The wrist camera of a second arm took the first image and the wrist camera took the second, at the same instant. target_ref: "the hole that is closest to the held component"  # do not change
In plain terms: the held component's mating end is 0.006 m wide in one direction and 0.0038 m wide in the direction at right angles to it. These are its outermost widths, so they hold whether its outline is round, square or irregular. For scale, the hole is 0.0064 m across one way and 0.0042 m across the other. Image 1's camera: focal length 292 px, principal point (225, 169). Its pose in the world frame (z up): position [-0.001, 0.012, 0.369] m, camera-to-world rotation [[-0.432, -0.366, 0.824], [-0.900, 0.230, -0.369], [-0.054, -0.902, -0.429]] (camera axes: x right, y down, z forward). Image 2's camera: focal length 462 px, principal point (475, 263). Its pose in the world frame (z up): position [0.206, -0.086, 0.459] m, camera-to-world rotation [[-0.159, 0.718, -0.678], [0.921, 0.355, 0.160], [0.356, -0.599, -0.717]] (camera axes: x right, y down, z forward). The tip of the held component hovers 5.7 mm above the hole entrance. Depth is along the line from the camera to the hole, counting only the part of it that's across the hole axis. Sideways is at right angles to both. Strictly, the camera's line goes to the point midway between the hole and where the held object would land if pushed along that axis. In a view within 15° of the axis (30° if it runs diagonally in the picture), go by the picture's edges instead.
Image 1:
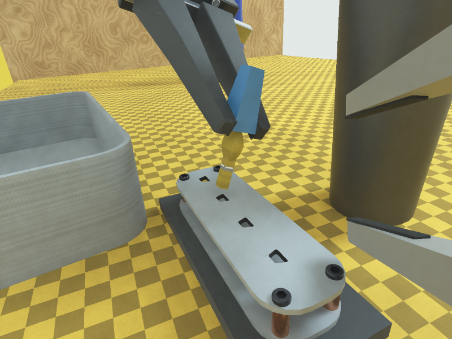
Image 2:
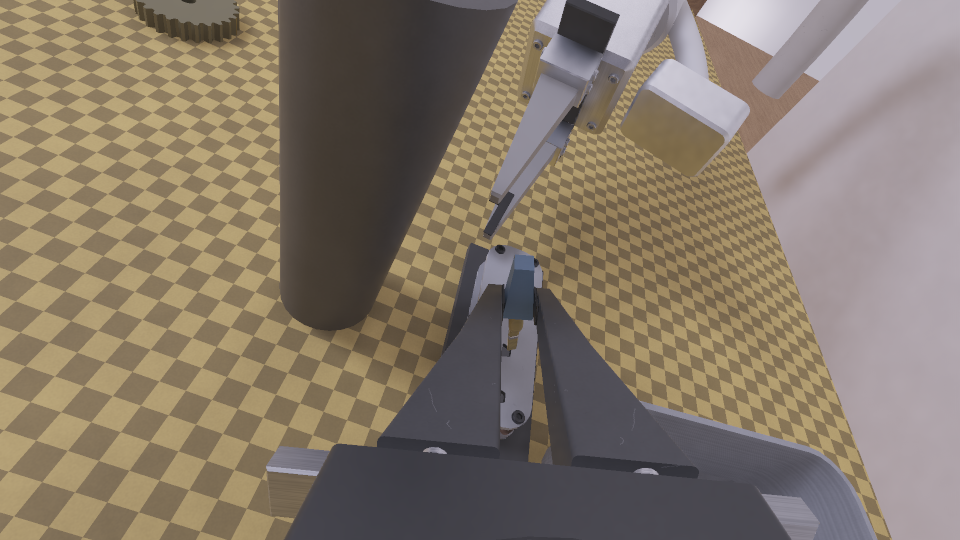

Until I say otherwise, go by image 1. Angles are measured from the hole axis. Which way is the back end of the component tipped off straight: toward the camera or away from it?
The back end is tipped away from the camera.

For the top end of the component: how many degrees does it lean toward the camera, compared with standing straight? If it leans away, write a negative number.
-8°

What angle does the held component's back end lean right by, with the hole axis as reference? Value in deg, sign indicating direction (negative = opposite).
18
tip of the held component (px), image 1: (221, 186)
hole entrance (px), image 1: (221, 198)
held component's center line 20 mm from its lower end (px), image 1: (233, 141)
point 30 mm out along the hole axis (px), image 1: (217, 131)
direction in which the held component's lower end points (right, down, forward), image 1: [-0.25, 0.93, 0.28]
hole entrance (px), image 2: (506, 351)
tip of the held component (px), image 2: (511, 344)
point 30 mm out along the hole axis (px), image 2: (539, 313)
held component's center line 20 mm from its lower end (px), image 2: (516, 315)
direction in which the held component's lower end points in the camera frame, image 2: [-0.03, 0.68, 0.73]
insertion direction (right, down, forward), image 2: [-0.36, 0.60, 0.72]
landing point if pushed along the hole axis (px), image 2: (506, 351)
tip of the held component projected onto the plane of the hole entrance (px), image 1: (221, 198)
